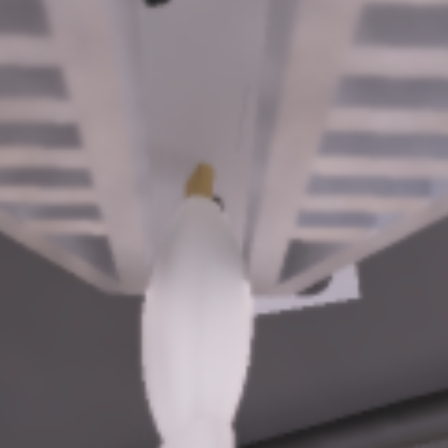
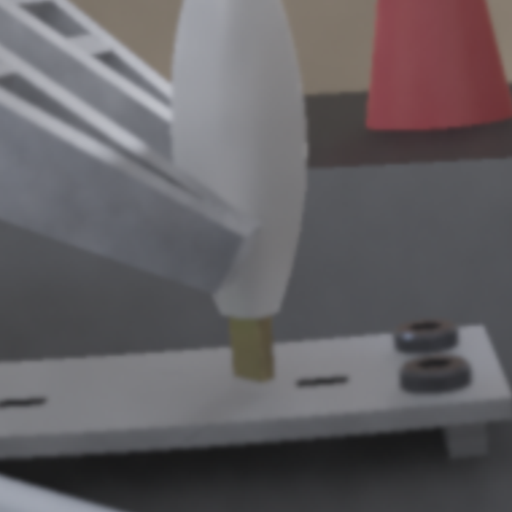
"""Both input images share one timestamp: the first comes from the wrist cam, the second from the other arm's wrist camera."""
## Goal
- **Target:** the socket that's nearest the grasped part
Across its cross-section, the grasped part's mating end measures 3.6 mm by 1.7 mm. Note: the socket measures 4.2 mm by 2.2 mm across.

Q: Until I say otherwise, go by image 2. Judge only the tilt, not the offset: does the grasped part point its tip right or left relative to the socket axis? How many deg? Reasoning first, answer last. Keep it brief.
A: Tip at [254, 377]
20 mm back along its center line: [238, 137]
If it were straight, that would be at [229, 136]
The difference has a component of 9.3 px right
At about 12.46 px/mm, that's 9.3 / 12.46 = 0.7 mm
Its back end leans asin(0.7 / 20) = 2° that way, so its tip points left
=> 2° left

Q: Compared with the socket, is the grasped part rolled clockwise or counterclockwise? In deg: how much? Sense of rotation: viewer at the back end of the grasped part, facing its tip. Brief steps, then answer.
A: Across its tip, its midline runs from [238, 373] to [270, 380]
Matched to the socket, that would run from [232, 378] to [276, 376]
So it's rolled about 41° clockwise
=> 41° clockwise

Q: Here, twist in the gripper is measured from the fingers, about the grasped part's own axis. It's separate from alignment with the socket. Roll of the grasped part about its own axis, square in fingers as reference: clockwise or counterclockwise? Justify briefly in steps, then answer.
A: Across its tip, its midline runs from [238, 373] to [270, 380]
Square in the fingers, that would run from [233, 376] to [275, 377]
So it's rolled about 27° clockwise
=> Clockwise
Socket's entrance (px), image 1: [212, 214]
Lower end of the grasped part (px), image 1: [199, 176]
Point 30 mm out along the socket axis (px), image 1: [215, 426]
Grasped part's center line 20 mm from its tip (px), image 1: [196, 320]
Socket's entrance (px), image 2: [321, 381]
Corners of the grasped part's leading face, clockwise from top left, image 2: [231, 376], [245, 371], [277, 378], [263, 383]
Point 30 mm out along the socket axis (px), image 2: [288, 17]
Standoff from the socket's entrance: 0.9 mm
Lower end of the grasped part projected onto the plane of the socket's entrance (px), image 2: [255, 387]
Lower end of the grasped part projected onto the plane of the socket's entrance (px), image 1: [199, 171]

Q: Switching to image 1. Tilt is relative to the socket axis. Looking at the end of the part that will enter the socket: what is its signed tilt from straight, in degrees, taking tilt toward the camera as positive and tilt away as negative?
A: 2°

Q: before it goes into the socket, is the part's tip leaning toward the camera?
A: yes
